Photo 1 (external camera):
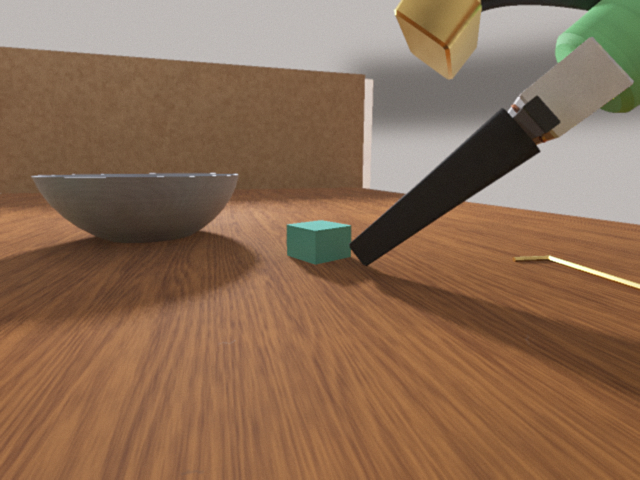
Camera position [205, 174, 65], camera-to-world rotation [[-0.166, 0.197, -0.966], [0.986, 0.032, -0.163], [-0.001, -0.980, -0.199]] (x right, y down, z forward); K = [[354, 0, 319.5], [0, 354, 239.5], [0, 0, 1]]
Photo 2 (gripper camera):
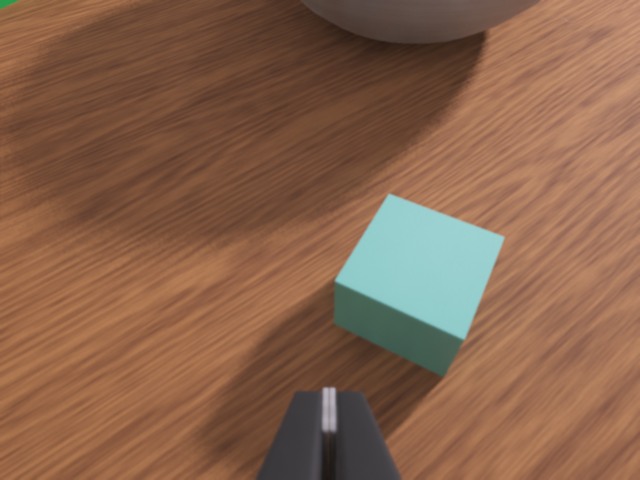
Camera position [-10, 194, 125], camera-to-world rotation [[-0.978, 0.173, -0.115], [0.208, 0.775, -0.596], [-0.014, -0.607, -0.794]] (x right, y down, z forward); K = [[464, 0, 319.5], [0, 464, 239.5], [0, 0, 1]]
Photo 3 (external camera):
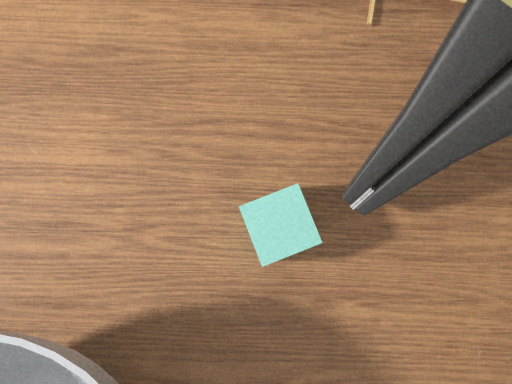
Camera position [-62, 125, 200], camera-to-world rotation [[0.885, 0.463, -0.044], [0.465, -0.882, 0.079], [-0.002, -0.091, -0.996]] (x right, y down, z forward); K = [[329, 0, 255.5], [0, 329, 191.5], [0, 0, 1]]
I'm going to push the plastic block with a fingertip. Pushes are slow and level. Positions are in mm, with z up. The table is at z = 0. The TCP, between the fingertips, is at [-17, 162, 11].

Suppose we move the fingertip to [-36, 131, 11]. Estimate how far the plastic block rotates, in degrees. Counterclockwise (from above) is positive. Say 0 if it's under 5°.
-15

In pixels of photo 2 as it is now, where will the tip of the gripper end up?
[369, 297]

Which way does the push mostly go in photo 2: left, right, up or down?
up

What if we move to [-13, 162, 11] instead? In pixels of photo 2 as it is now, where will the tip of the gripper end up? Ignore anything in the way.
[310, 426]

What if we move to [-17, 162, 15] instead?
[328, 416]
